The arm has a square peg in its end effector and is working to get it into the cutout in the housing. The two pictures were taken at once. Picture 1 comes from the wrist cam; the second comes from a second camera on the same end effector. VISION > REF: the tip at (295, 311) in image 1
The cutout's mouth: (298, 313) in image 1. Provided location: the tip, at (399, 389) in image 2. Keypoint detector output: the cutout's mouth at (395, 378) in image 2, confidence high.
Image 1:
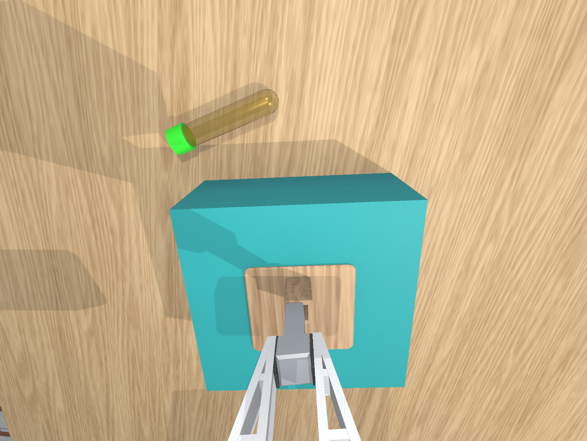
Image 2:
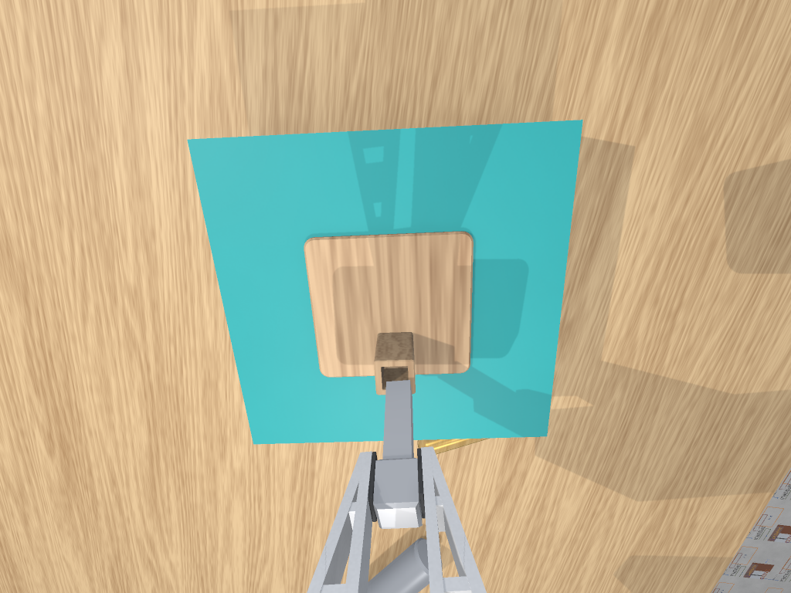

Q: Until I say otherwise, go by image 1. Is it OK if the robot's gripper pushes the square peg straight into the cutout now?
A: No. Tilt the square peg's tail end 12.3° away from the viewer, pivoting on its tip. Twist it 3.8° clockwise, as seen from its tail end. Shift the square peg 1.7 mm to the right and 3.2 mm away from the viewer. Then guide it straight in.
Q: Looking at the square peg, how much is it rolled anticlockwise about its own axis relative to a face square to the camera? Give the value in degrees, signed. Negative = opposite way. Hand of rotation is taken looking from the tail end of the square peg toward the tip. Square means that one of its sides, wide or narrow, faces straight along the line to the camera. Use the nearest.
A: 7.0
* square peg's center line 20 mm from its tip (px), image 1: (295, 331)
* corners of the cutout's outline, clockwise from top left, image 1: (288, 305), (307, 304), (308, 320), (289, 320)
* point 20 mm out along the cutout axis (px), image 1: (298, 341)
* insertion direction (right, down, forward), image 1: [0.01, -0.36, 0.93]
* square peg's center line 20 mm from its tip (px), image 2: (399, 434)
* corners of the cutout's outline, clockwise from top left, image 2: (381, 367), (407, 366), (408, 389), (382, 389)
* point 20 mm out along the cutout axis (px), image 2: (394, 411)
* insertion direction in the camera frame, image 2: [0.01, -0.36, 0.93]
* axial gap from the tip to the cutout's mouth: 2.4 mm
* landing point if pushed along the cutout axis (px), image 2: (399, 385)
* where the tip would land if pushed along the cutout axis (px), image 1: (295, 308)
